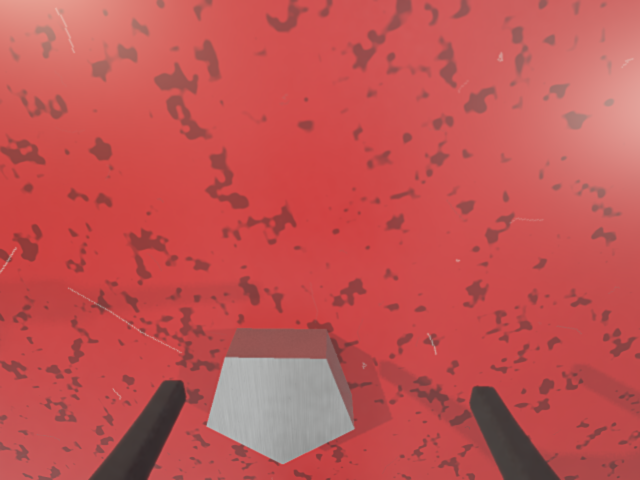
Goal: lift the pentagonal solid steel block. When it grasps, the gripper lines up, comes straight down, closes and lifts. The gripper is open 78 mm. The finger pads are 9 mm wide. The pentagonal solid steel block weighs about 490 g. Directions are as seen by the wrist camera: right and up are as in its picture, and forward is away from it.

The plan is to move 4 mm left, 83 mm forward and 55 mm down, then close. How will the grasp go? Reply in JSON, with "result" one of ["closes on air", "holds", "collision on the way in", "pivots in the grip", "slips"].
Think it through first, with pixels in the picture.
Open fingertips: [240, 426] and [391, 429]
Their height above the table: 7 mm
Way in: clear.
The fingers overlap it by 13 mm from their tips.
They meet a corner or a slope.
That's too steep for friction to hold.
Answer: {"result": "slips"}

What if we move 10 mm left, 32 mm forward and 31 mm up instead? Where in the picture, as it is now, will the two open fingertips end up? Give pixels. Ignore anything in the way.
[193, 266] and [405, 269]

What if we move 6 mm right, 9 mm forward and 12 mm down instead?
[216, 416] and [476, 422]

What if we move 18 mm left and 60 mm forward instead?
[196, 331] and [370, 334]

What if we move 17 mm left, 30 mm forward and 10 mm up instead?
[170, 325] and [386, 328]

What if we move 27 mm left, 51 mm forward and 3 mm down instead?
[169, 343] and [353, 346]

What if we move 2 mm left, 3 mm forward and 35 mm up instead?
[181, 262] and [458, 265]

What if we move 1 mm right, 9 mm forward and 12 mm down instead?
[201, 415] and [460, 421]

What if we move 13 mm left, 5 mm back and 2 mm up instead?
[125, 392] and [427, 398]
